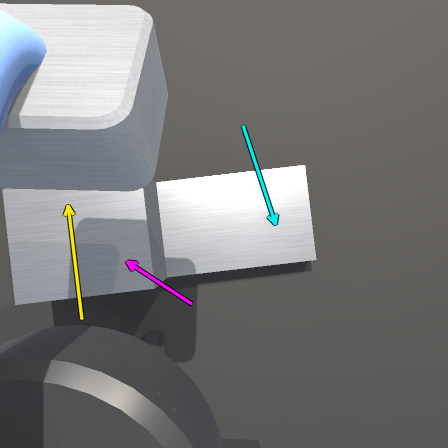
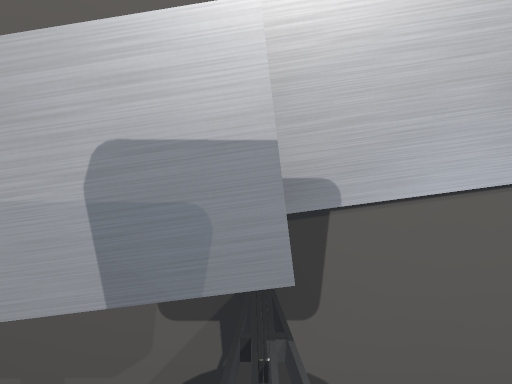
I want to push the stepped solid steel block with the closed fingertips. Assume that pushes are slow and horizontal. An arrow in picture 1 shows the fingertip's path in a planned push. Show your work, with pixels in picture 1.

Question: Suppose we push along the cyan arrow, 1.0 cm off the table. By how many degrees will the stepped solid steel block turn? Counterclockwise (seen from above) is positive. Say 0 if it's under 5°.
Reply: Center of mass: [137, 232]
Path: [243, 126] to [275, 223]
Looking along the push, its line passes 8.0 cm left of the center of mass.
Pushing on the left turns it clockwise.
Answer: -21
